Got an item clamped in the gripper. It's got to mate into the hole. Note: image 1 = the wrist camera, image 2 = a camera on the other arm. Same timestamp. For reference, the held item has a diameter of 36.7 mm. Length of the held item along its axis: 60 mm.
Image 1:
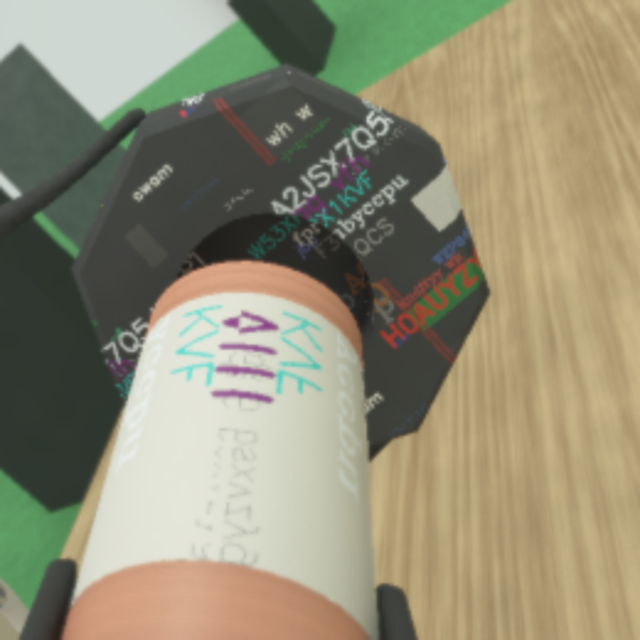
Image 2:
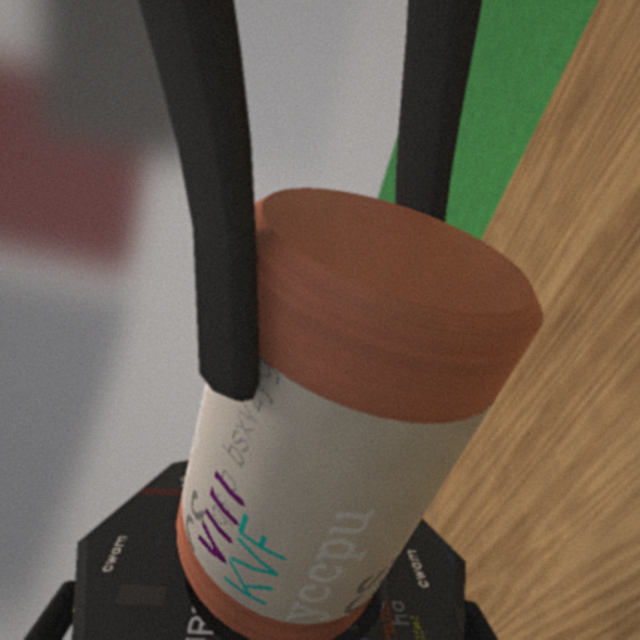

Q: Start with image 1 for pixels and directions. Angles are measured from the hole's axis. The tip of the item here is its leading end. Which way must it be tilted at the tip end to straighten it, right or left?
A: left
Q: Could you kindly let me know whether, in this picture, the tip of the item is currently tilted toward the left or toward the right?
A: The tip is tilted toward the right.
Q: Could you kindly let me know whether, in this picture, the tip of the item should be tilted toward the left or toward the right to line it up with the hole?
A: The tip should be tilted toward the left.
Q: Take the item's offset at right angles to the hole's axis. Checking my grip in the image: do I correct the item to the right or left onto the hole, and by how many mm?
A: Right, 3.3 mm
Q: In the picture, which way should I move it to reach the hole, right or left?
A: right
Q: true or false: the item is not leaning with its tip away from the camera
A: true
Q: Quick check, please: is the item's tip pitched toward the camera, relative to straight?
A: Yes
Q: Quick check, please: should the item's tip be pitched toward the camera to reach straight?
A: No
